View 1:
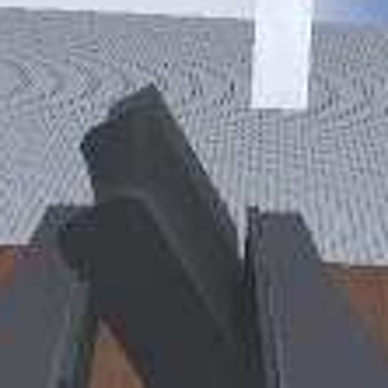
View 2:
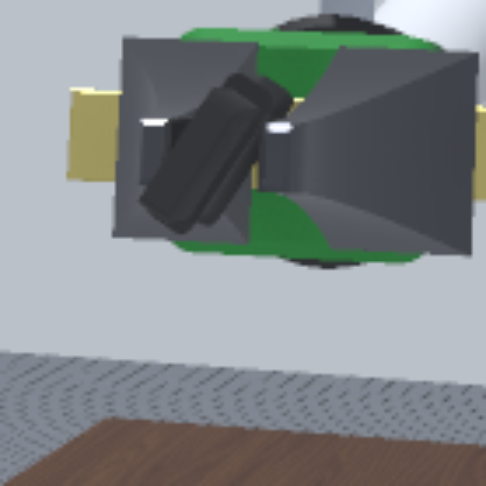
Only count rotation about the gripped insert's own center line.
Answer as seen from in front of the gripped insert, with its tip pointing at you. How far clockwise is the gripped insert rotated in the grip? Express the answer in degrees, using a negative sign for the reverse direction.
31

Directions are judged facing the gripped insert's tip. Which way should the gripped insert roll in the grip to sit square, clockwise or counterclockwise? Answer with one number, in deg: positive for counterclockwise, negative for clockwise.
31
